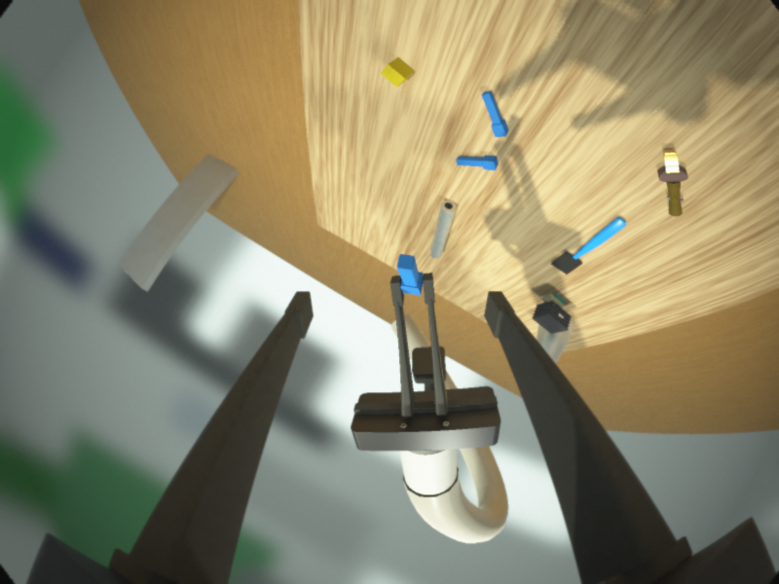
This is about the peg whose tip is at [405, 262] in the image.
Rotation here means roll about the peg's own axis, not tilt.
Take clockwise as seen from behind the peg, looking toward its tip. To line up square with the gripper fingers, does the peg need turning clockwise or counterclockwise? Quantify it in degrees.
clockwise, 14 degrees

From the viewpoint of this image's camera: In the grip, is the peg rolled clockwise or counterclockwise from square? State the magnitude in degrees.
clockwise, 14 degrees
